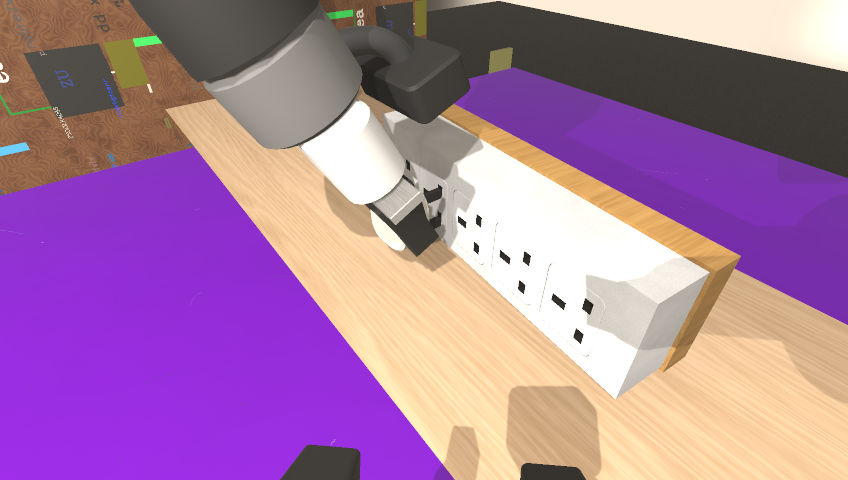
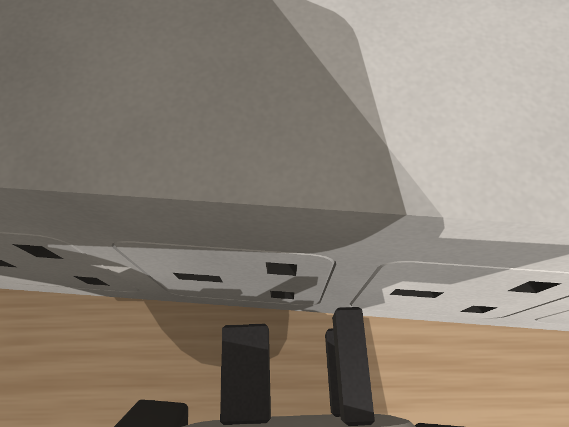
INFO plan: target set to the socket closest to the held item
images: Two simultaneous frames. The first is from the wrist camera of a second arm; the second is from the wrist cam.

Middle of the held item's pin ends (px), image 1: (430, 201)
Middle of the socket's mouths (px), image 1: (432, 197)
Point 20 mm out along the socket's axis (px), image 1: (408, 205)
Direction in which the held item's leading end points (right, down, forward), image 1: [0.78, -0.37, 0.50]
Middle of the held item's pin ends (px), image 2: (287, 323)
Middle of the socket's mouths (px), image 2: (235, 280)
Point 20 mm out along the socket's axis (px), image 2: (222, 387)
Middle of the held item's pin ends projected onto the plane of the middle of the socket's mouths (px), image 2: (290, 277)
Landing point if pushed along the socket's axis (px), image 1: (441, 198)

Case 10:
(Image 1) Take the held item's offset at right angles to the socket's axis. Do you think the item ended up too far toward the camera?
Yes

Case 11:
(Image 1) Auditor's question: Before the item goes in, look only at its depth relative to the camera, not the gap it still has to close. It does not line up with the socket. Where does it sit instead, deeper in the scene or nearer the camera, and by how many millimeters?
Nearer the camera, 12.3 mm

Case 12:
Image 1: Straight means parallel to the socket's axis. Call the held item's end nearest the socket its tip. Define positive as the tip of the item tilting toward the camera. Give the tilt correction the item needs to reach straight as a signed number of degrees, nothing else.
5

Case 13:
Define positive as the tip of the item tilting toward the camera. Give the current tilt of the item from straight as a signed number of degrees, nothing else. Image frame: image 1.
-5

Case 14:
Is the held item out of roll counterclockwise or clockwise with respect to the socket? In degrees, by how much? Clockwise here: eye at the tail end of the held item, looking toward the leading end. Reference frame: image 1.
2 degrees counterclockwise

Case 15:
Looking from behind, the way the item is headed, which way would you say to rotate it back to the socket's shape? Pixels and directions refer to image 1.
Clockwise.

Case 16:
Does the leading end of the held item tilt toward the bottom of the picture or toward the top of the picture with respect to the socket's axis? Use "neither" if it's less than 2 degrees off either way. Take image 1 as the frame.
Up
